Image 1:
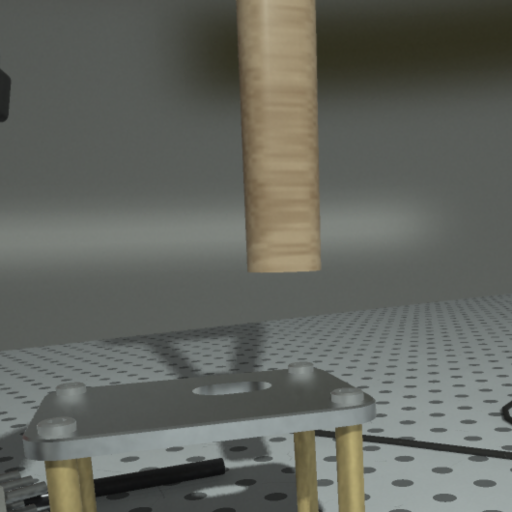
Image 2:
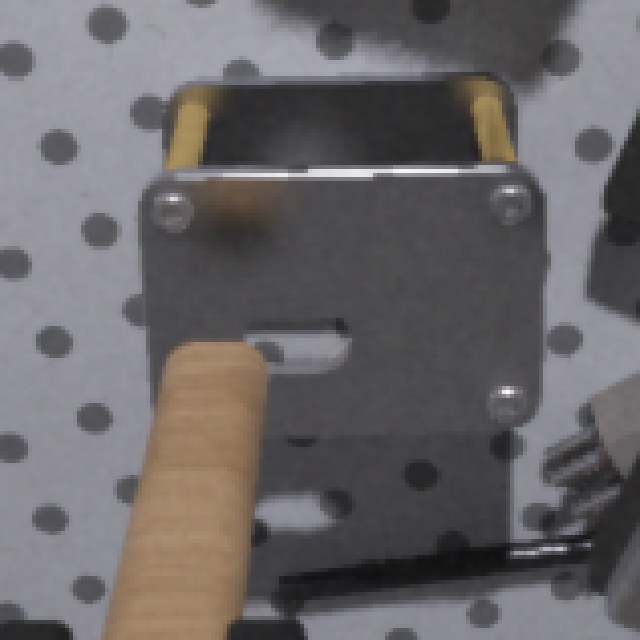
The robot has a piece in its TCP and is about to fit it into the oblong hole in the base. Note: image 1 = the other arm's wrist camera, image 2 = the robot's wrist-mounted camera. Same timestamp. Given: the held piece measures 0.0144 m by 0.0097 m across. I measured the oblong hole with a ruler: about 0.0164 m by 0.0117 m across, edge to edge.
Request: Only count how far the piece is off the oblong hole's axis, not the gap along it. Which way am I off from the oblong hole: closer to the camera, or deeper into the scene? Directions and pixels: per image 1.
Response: Closer to the camera.
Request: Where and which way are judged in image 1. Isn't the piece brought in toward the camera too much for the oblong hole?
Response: Yes
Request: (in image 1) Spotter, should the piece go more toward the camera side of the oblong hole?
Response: No
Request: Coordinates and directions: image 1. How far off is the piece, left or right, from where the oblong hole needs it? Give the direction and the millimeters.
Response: 12 mm right
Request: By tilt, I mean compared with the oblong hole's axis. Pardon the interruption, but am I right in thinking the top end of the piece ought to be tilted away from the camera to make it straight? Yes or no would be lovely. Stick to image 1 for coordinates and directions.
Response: Yes
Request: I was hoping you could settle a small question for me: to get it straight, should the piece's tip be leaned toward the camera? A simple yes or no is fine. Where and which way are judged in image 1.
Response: Yes
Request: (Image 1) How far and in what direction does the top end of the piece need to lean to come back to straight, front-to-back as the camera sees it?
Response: 2° away from the camera
